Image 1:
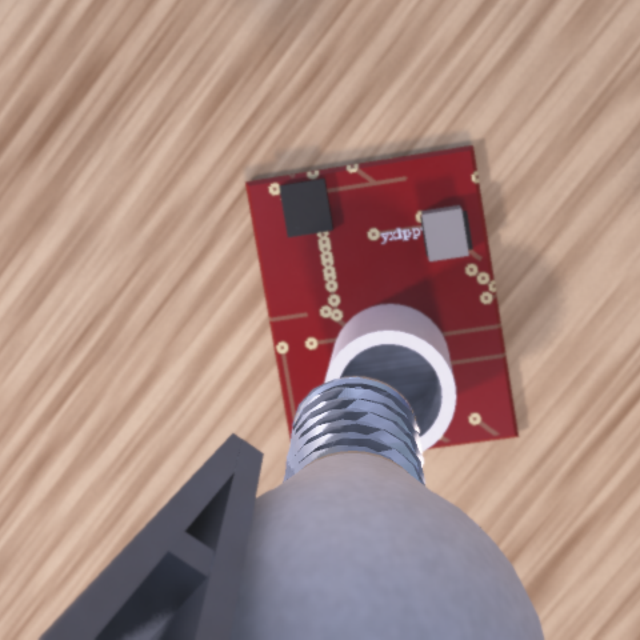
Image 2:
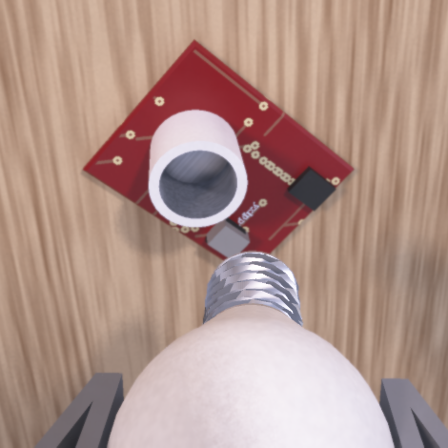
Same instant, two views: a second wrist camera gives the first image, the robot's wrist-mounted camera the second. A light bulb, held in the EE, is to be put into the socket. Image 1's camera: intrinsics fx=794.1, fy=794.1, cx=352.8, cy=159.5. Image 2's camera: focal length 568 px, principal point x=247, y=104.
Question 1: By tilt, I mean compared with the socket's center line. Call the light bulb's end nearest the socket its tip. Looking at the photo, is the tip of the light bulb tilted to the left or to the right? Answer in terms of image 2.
To the right.
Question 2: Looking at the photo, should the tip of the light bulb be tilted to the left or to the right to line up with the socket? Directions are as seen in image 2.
To the left.
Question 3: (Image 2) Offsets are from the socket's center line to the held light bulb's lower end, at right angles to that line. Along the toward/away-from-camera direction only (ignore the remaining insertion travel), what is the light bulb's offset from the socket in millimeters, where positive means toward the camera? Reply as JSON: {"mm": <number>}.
{"mm": -3.7}
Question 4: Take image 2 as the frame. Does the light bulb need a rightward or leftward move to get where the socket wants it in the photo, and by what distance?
Leftward, 6.1 mm
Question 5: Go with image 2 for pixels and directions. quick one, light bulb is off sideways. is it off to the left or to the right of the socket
to the right
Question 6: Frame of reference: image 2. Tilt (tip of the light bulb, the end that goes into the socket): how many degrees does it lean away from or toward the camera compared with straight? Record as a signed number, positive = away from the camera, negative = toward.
8°
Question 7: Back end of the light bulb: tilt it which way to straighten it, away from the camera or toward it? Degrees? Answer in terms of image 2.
Away from the camera, 8°
